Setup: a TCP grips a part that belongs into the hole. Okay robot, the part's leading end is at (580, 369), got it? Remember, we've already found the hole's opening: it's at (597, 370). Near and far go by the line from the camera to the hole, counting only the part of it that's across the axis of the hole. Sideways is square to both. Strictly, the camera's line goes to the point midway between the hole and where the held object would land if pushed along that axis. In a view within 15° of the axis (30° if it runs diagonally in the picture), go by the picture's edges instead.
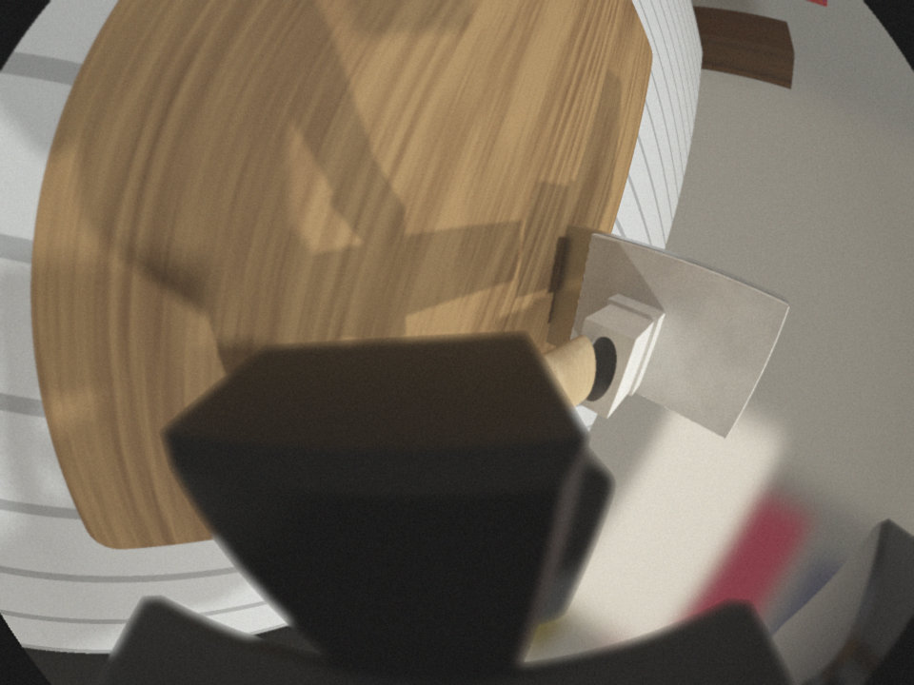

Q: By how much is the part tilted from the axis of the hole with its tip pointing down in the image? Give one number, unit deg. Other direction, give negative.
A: 3

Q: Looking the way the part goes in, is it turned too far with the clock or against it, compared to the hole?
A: Against it

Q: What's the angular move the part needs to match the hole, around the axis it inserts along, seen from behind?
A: 11 degrees clockwise

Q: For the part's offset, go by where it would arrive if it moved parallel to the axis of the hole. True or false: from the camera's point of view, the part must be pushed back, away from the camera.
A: False

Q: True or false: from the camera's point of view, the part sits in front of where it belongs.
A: False

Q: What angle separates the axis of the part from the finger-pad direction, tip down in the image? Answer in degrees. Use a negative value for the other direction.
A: 0

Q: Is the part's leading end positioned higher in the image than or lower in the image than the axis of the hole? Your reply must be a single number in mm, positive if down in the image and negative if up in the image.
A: -5

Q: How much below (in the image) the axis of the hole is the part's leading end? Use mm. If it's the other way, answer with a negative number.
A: -5

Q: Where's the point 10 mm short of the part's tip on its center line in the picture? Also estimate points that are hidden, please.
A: (567, 377)

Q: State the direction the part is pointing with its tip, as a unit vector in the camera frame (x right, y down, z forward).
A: [0.76, -0.26, 0.59]

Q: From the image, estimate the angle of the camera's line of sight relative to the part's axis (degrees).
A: 36°

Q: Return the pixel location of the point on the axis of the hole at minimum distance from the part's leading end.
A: (592, 375)

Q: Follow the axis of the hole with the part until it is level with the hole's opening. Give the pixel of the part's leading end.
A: (586, 365)

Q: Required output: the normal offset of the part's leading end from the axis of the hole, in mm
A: 6 mm
